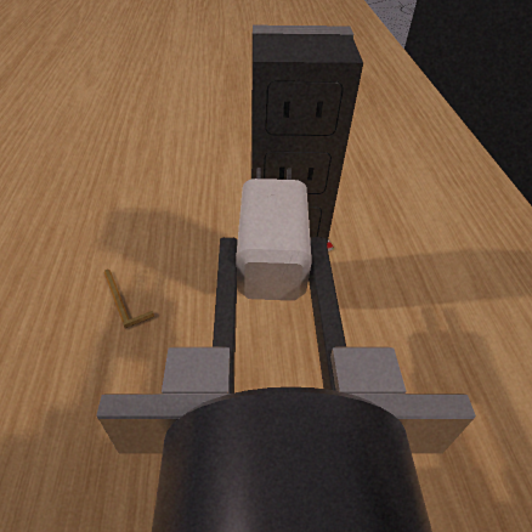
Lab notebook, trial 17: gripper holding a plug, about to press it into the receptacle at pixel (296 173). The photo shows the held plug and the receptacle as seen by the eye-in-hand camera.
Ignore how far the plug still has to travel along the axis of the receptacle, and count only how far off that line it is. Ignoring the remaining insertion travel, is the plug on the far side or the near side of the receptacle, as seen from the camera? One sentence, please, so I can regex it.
It is on the near side.
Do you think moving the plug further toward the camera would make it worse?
Yes
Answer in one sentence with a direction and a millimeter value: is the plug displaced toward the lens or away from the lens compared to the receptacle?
It is displaced 5.8 mm toward the lens.
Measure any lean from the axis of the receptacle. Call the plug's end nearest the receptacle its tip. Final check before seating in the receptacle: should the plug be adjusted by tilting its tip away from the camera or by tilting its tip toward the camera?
It should be adjusted by tilting its tip 2° away from the camera.
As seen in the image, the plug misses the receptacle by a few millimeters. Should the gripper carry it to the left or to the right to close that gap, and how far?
To the right, 9.6 mm
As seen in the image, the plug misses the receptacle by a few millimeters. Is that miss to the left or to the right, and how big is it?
To the left, 9.6 mm
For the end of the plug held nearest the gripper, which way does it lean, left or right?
left
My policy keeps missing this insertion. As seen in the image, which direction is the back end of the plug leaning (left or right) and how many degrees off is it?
Left, 2 degrees
